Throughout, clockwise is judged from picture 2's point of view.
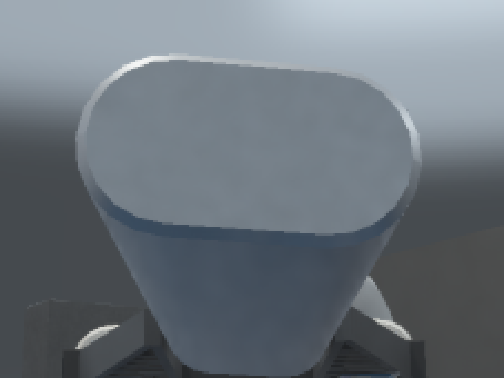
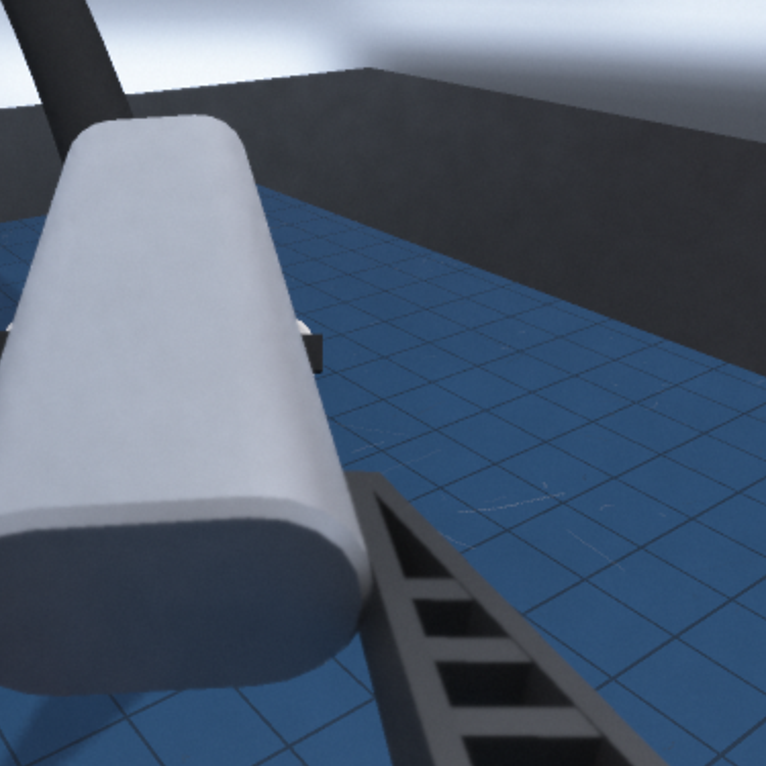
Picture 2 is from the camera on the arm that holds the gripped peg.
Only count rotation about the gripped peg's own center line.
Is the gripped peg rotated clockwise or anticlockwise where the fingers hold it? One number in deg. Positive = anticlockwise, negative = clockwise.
5
